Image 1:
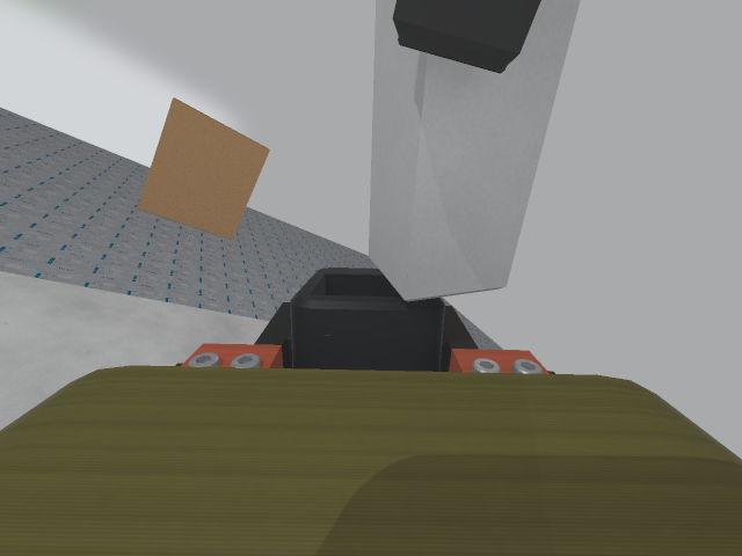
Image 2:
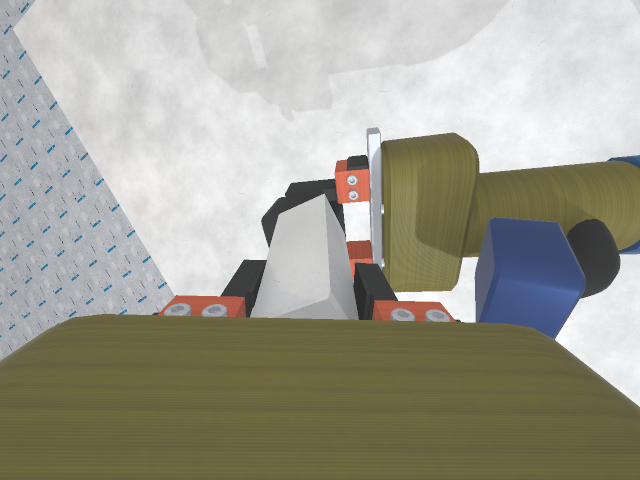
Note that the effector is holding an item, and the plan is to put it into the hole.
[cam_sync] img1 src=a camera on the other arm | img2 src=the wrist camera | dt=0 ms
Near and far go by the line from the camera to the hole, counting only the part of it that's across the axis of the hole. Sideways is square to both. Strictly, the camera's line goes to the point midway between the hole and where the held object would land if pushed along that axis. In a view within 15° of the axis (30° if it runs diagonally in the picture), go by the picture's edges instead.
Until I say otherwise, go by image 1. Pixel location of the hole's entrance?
[363, 283]
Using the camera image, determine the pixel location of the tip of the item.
[430, 274]
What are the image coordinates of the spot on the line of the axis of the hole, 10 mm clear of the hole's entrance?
[364, 247]
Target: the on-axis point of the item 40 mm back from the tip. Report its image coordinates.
[455, 82]
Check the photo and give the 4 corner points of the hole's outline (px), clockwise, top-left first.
[325, 273], [403, 275], [415, 297], [309, 294]
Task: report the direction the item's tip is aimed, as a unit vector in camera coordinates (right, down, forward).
[-0.03, 0.90, 0.43]
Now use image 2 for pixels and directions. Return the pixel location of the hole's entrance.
[306, 244]
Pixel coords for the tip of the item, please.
[312, 223]
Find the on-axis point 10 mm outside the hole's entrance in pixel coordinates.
[301, 255]
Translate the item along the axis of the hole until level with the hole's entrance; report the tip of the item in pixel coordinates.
[314, 218]
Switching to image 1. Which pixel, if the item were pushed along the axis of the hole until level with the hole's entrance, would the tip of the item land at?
[429, 292]
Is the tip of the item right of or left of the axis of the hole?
right
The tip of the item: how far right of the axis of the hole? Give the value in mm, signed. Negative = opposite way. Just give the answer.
17
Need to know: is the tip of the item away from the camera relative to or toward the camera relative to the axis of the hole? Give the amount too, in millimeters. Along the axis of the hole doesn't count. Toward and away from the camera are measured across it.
toward, 6 mm
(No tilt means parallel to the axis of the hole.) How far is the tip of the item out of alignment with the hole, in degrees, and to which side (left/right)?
2 degrees, left
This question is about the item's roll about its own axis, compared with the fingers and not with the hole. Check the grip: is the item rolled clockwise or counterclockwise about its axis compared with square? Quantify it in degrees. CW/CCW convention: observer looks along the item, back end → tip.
counterclockwise, 28°
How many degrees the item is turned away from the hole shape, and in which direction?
18° counterclockwise
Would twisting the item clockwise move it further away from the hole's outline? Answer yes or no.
No
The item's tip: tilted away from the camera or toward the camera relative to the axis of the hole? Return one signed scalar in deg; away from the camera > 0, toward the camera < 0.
13
